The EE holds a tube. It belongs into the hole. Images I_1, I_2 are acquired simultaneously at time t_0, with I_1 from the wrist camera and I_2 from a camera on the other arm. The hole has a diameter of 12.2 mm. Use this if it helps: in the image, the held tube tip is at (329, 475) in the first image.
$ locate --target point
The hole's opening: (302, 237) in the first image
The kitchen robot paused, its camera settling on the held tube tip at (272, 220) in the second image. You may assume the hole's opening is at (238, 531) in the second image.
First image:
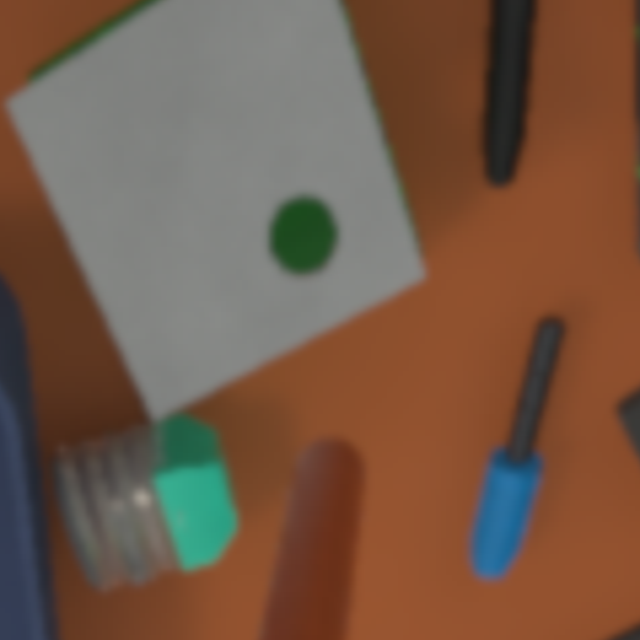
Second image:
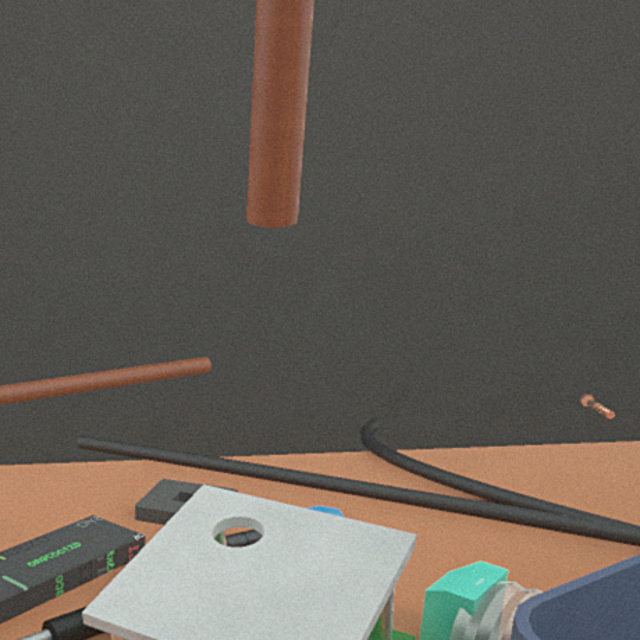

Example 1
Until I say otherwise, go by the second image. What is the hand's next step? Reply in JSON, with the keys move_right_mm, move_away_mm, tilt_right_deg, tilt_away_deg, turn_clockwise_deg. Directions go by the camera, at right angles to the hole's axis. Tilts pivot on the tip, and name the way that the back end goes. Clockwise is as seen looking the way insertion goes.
{"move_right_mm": -11.0, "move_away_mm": -14.4, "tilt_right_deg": -6, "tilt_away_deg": 1, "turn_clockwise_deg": 0}
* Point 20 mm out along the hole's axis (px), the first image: (302, 261)
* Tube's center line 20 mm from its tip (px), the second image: (278, 118)
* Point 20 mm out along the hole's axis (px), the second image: (232, 457)
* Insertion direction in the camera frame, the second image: [0.11, 0.88, 0.46]
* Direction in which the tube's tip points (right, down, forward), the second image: [0.01, 0.87, 0.49]
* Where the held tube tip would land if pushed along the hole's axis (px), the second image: (282, 495)
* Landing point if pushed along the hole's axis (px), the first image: (324, 352)

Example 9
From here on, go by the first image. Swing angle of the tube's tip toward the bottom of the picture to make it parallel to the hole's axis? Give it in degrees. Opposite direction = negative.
4

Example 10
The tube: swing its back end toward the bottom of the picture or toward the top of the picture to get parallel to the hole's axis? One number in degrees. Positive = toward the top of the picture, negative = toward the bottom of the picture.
4
